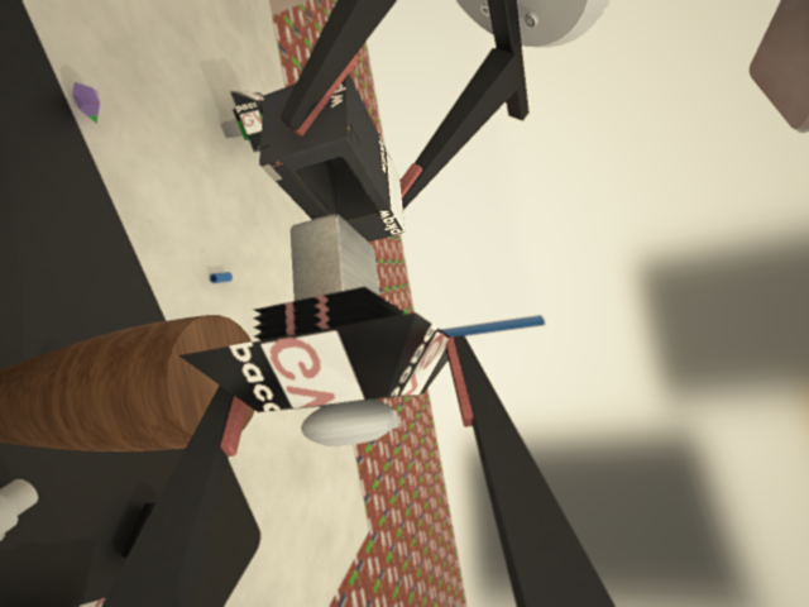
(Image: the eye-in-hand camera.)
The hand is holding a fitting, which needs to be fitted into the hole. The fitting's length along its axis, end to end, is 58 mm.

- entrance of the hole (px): x=340, y=195
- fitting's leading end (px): x=335, y=237
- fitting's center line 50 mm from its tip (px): x=350, y=410
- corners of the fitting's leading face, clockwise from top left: x=291, y=225, x=337, y=213, x=373, y=246, x=334, y=255
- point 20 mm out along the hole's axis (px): x=341, y=252
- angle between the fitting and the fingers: 34.7°
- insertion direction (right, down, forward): [-0.08, -0.92, 0.38]
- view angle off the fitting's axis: 65.9°
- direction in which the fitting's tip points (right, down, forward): [-0.12, -0.96, 0.24]
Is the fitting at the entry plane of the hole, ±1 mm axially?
no
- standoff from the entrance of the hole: 13.8 mm
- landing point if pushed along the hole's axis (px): x=334, y=198
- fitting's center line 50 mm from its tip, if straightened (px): x=339, y=409
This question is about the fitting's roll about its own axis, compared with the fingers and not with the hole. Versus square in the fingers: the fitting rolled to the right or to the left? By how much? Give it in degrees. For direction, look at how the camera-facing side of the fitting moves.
left, 16.1°
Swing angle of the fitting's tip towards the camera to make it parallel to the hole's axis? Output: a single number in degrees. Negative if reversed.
-8.1
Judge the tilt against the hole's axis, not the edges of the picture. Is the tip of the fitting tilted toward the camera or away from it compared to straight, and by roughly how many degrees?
Toward the camera, 8.1°
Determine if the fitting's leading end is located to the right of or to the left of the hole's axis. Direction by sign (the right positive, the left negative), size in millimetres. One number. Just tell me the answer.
-1.6
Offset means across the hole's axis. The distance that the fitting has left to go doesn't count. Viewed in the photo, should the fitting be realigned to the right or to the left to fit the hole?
Right
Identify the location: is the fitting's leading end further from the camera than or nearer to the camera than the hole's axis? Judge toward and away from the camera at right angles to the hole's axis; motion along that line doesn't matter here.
further
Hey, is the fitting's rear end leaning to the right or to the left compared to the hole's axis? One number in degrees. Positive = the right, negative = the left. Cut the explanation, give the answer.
+3.3
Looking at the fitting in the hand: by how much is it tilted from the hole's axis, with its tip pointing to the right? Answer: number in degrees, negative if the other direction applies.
-3.3
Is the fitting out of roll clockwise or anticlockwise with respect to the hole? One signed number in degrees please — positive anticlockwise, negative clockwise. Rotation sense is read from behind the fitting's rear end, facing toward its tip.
-0.1
